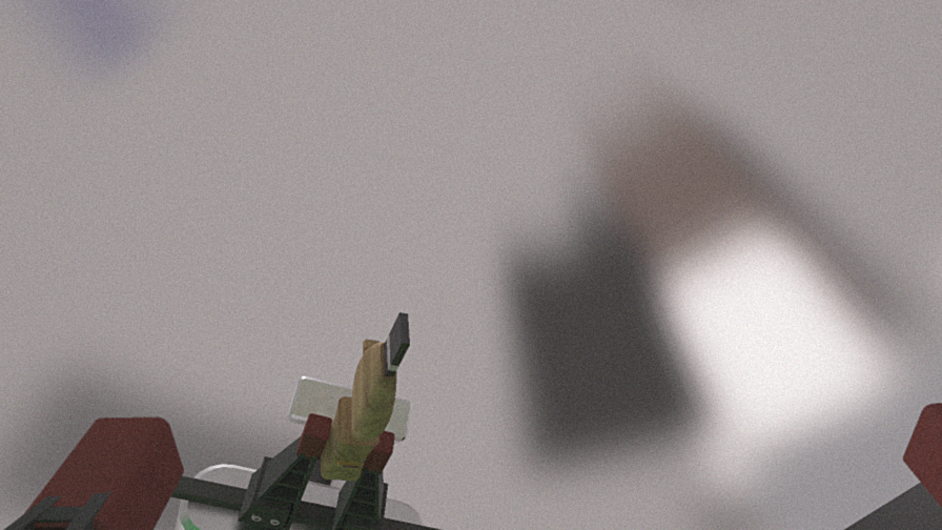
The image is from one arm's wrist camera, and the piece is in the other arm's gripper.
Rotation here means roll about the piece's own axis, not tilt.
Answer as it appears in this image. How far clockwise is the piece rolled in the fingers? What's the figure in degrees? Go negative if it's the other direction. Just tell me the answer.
-9.3
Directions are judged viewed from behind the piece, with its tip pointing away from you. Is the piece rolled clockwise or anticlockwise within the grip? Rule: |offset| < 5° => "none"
clockwise
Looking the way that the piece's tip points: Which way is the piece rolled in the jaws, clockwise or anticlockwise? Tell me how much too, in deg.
clockwise, 9.3°
